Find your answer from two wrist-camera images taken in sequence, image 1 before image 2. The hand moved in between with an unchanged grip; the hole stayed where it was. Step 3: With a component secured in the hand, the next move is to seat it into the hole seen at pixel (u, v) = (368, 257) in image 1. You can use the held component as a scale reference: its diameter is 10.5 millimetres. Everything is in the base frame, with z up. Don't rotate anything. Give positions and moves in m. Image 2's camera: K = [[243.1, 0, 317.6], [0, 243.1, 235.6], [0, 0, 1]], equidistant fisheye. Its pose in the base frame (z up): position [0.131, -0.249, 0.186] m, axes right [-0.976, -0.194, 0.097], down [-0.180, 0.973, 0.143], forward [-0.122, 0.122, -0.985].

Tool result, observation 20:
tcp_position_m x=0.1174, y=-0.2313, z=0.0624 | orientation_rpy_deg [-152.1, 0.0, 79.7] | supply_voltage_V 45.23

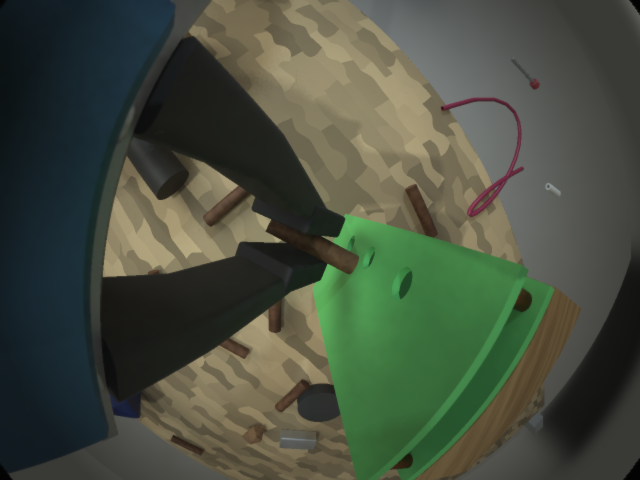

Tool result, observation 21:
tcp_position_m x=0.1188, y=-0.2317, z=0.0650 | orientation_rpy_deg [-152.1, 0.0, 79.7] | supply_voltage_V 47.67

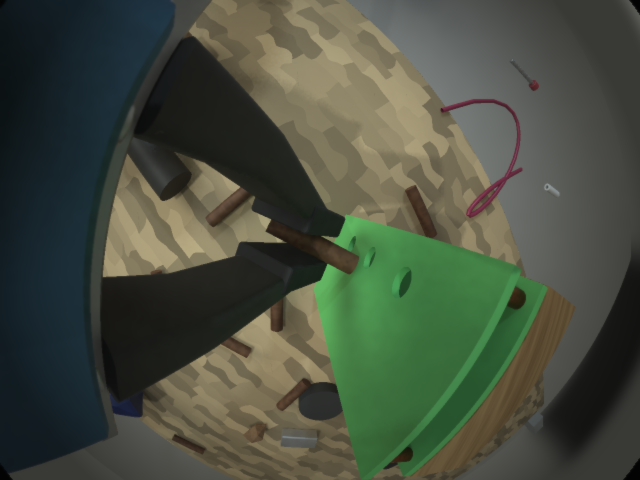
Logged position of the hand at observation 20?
x=0.1174, y=-0.2313, z=0.0624
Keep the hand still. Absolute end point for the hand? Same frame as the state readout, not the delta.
x=0.1188, y=-0.2317, z=0.0650
